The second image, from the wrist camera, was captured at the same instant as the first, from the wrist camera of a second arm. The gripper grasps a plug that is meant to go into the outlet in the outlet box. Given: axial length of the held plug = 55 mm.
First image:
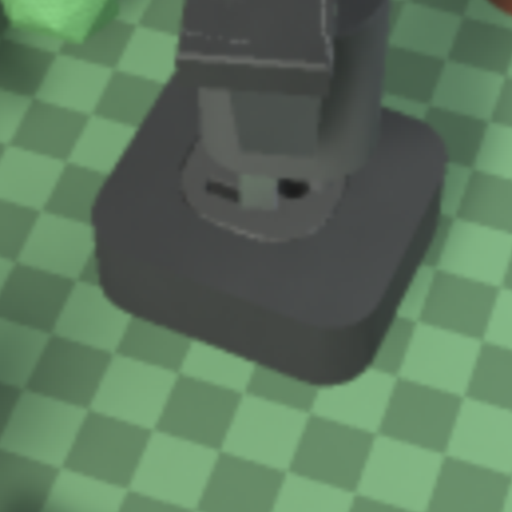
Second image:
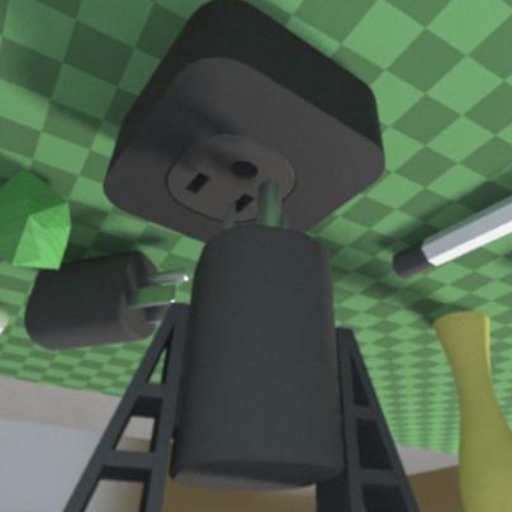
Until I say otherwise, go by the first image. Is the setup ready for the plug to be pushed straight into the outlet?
Not yet. Twist the plug 19 deg clockwise, as seen from its rear end. Move the plug 4.6 mm to the left and 7.2 mm away from the viewer. Then push it straight in.
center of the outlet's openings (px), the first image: (264, 174)
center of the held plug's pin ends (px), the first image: (288, 180)
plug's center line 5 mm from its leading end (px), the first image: (289, 164)
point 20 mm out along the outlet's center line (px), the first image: (265, 107)
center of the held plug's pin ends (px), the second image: (262, 202)
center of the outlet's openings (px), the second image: (230, 183)
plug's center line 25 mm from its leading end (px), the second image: (258, 302)
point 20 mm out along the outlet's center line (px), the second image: (223, 254)
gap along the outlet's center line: 7.7 mm
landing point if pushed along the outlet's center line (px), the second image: (263, 176)
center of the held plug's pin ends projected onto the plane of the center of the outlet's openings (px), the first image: (288, 205)
